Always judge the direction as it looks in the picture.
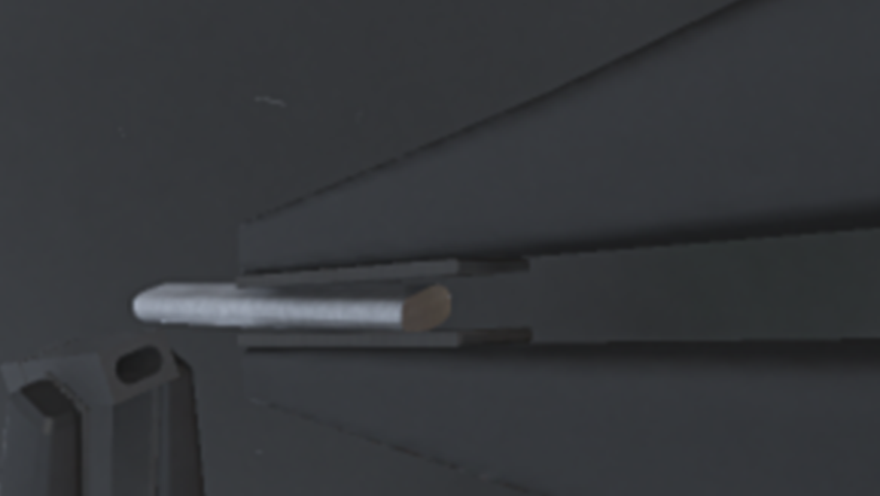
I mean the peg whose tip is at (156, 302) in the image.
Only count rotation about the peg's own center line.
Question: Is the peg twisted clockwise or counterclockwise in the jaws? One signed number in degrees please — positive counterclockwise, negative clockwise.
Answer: 17.2
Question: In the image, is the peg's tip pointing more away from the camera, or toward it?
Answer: Away
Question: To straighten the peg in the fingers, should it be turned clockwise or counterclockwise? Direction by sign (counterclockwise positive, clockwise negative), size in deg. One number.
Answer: -17.2
